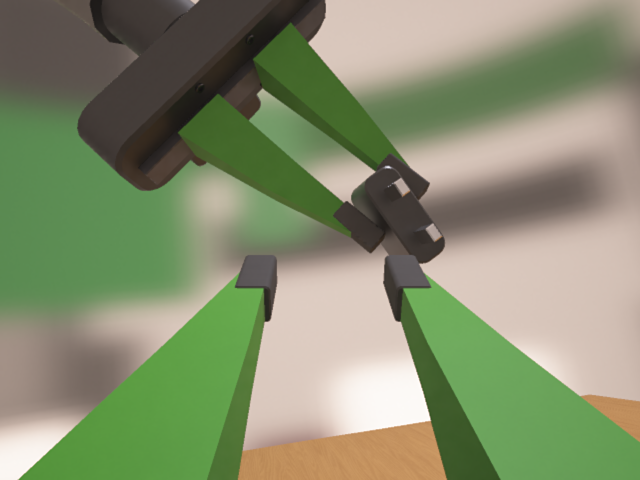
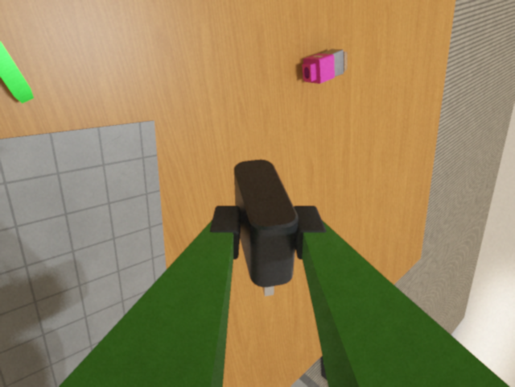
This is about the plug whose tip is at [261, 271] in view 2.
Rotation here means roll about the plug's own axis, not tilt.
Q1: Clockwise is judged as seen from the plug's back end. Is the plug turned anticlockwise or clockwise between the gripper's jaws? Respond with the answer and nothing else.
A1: anticlockwise
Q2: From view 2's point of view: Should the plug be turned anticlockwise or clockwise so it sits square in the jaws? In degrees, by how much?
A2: 12° clockwise
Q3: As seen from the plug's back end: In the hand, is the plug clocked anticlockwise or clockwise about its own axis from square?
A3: anticlockwise
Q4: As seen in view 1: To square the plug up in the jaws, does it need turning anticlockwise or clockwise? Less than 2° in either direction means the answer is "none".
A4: anticlockwise
